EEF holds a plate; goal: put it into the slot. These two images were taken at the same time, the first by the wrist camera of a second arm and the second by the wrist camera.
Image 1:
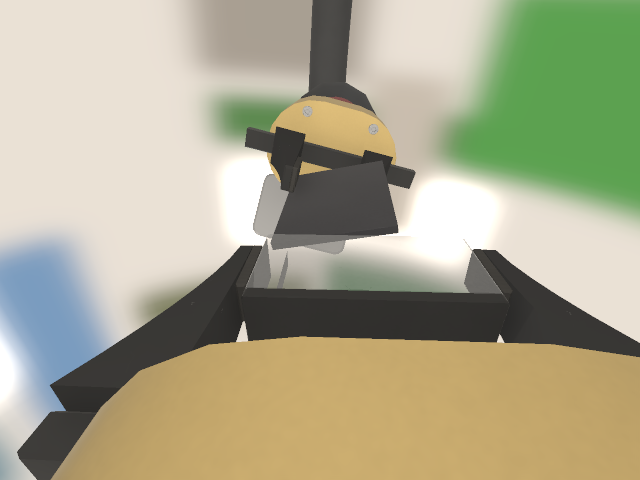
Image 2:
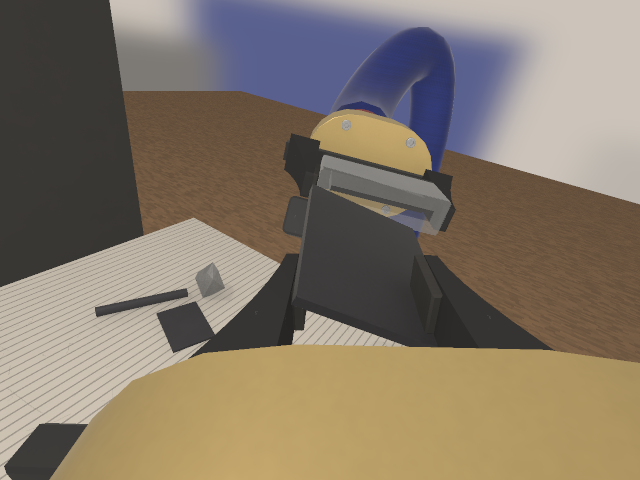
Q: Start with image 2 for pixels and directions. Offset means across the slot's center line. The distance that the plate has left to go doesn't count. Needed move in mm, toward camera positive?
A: -5 mm
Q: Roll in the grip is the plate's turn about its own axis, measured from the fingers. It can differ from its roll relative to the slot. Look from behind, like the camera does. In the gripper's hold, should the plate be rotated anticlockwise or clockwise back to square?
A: It should be rotated anticlockwise by 25 degrees.
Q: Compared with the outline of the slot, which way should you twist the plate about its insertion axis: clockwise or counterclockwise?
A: Twist it counterclockwise.
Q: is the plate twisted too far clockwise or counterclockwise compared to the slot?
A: clockwise
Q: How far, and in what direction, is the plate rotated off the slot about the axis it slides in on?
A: 11 degrees clockwise
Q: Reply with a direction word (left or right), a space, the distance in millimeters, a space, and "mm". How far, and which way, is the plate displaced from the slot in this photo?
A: left 7 mm
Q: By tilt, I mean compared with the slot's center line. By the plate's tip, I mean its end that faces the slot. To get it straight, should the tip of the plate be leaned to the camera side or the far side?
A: Lean it 5° to the far side.
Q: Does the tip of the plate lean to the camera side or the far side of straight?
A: It leans to the camera side, by 5°.
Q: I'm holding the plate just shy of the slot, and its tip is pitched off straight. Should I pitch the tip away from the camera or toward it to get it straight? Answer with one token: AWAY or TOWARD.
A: AWAY
